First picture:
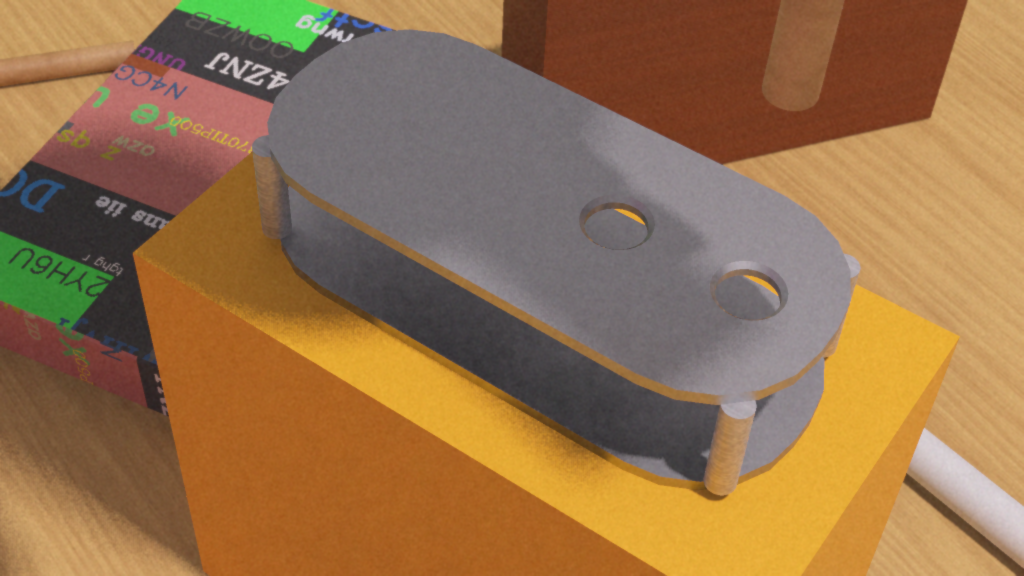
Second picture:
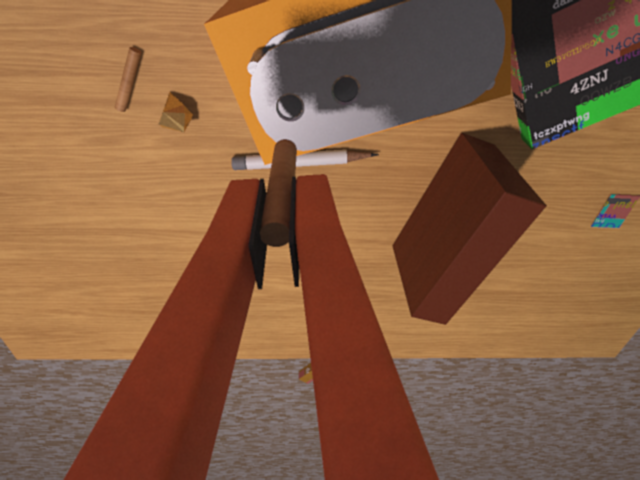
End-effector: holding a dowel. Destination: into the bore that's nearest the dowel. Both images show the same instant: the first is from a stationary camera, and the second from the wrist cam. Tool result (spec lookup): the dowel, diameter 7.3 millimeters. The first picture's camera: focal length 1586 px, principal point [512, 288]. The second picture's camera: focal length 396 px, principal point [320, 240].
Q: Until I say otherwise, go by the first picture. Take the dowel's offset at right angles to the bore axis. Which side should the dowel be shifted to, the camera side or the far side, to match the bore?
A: The far side, 0.8 mm.

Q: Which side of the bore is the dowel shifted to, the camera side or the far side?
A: The camera side, 0.8 mm.
